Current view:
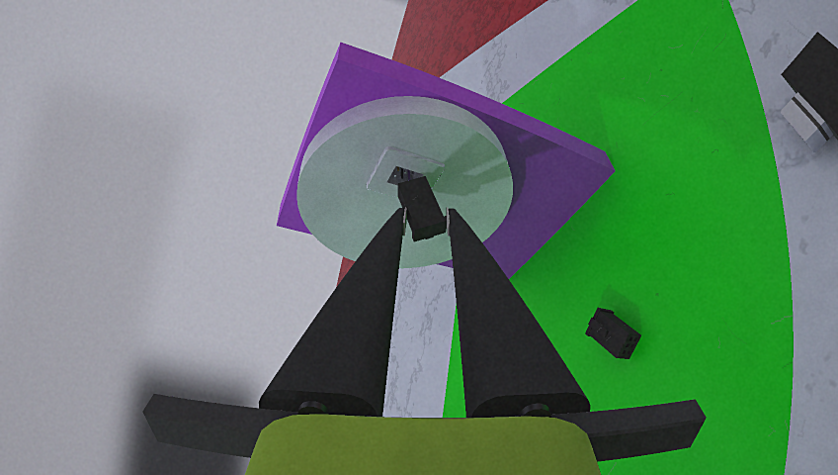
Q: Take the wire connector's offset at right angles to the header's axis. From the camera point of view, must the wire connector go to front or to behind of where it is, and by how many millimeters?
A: To front, 1.6 mm
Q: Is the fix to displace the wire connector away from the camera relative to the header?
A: No
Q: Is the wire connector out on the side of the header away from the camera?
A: Yes
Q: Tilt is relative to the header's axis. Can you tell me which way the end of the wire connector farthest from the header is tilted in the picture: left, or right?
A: Right
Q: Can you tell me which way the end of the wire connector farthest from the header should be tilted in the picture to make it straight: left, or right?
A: Left
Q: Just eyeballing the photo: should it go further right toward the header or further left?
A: It should go further left.
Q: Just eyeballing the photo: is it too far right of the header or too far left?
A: It's too far right.
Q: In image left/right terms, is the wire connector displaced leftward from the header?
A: No
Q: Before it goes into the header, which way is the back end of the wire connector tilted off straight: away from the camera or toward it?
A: The back end is tilted 12.2° away from the camera.
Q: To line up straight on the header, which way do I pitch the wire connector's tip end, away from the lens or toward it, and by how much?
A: Away from the lens, 12.2°
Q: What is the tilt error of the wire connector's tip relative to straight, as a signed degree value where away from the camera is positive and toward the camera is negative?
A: -12.2°
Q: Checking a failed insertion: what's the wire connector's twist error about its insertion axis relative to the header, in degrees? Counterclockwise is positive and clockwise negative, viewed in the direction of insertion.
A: 25.8°
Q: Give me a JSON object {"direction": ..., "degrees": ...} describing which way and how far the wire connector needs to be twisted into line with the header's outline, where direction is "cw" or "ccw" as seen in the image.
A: {"direction": "cw", "degrees": 25.8}
